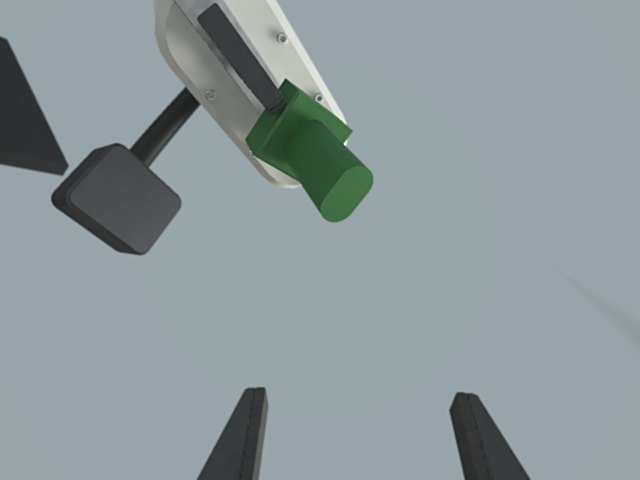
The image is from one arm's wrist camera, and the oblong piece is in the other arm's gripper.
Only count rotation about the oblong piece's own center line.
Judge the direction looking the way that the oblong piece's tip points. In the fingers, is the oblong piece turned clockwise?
Yes
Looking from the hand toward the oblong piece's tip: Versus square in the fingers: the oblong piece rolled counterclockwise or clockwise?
Clockwise
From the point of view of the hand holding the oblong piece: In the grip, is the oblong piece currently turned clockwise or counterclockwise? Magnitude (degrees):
19 deg clockwise
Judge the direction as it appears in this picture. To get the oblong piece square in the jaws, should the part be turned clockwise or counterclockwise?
Clockwise
